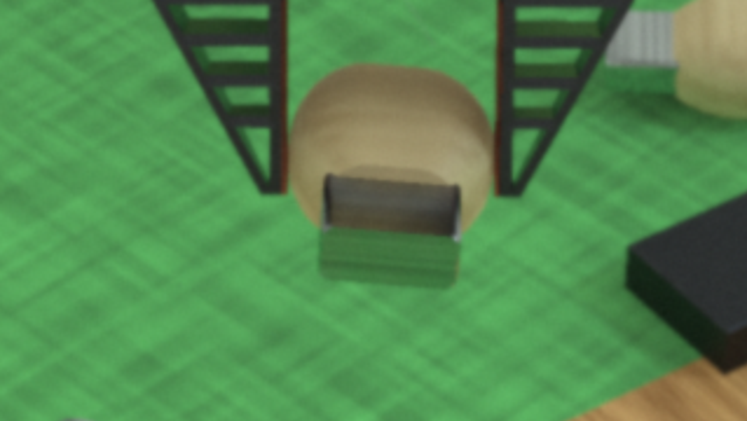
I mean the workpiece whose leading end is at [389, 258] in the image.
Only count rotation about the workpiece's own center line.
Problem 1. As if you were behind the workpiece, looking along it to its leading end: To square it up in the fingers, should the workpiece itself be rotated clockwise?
Yes
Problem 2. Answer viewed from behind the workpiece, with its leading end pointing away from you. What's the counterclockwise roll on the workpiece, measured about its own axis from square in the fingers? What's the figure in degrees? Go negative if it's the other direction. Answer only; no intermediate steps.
+5
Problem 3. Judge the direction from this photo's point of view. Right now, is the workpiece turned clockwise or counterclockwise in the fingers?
Clockwise
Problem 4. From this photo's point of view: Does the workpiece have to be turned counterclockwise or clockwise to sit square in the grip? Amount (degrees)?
5 deg counterclockwise
